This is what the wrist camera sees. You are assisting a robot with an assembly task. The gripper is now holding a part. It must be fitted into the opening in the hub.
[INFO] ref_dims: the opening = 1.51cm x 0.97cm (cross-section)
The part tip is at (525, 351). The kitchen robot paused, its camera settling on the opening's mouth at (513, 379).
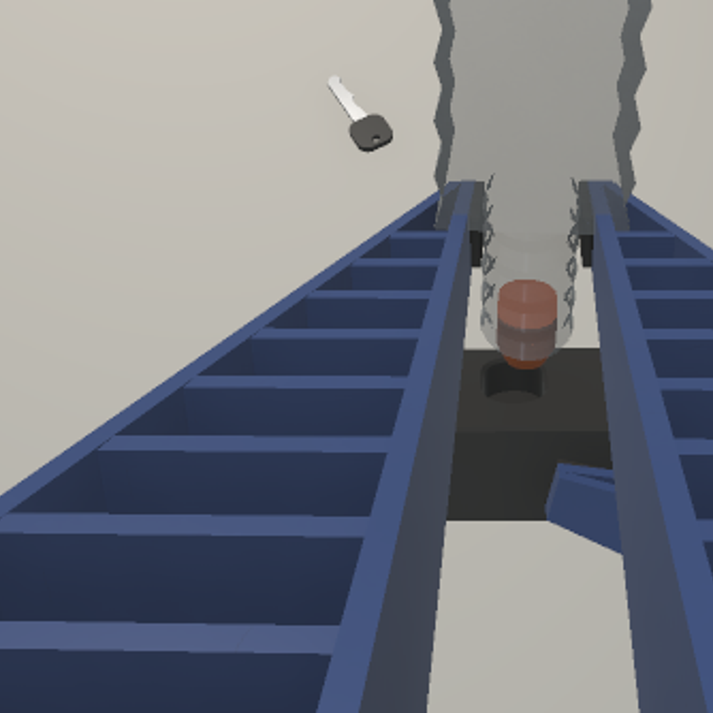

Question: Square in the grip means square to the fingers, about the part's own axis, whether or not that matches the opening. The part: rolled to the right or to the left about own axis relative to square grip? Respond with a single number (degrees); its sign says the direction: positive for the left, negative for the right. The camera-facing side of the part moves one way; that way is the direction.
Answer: 0
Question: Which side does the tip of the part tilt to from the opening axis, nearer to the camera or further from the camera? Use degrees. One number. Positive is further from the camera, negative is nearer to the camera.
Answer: 9
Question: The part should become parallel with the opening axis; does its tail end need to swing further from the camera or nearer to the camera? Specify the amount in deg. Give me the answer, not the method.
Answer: 9° further
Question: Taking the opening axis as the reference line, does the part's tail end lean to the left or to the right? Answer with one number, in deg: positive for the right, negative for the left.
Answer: 2
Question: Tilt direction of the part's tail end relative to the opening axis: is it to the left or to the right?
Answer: right
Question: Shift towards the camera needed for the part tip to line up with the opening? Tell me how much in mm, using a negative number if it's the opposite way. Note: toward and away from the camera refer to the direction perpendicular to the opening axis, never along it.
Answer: 0.9
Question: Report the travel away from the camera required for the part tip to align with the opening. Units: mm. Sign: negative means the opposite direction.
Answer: -0.9
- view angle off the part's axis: 56°
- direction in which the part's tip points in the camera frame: [-0.02, 0.89, 0.45]
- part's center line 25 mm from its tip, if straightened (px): (524, 203)
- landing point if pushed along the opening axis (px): (525, 376)
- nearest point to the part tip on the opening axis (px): (513, 353)
